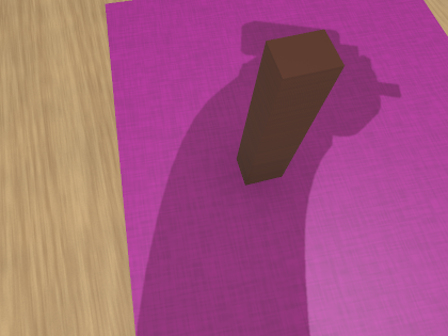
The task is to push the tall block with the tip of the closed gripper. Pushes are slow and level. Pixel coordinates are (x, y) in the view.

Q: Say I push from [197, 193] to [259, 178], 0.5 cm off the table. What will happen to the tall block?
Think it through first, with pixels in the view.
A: In the view, it goes mostly right.
The center of mass is at [275, 124]. Projected to the push's height, it's at [259, 165].
The push's line passes below the center of mass.
Pushing right, below the center of mass, turns it counterclockwise.
Answer: It slides, and turns counterclockwise by about 40° (seen from above).
